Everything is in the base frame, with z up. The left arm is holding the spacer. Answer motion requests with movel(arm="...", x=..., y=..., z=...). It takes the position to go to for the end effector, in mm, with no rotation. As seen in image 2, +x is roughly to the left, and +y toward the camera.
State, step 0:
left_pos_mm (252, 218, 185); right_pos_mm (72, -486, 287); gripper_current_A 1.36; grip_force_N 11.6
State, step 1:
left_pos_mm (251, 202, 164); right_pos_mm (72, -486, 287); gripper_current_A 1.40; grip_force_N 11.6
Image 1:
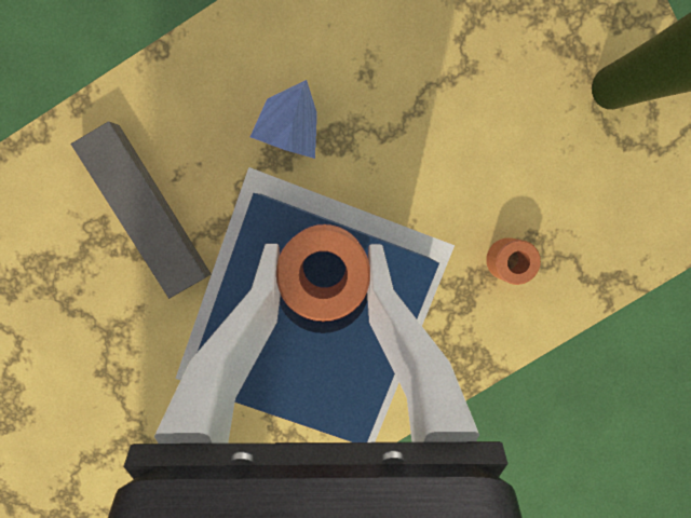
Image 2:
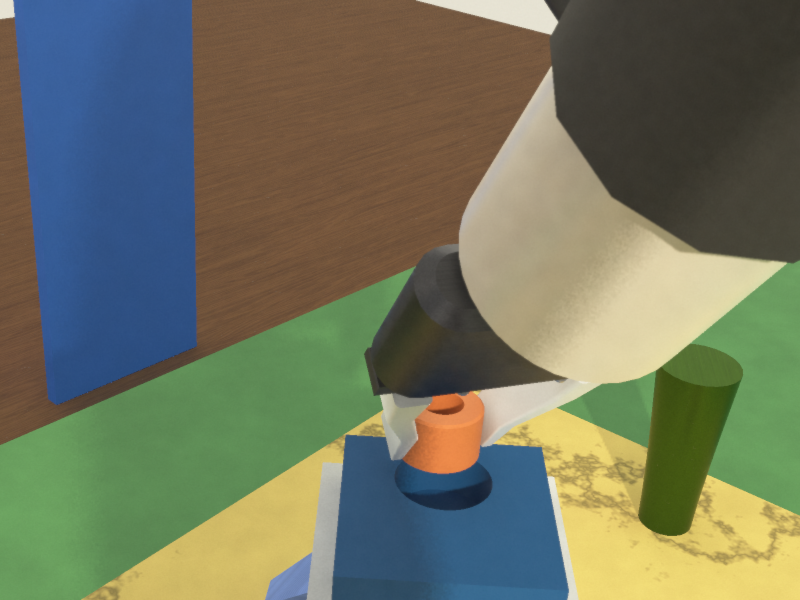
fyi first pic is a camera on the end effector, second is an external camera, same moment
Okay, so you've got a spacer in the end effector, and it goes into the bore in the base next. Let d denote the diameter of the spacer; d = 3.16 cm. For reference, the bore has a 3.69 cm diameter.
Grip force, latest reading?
11.6 N
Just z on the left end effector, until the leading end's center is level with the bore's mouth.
movel(arm="left", x=251, y=202, z=157)
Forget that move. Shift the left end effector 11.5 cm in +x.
movel(arm="left", x=366, y=202, z=164)
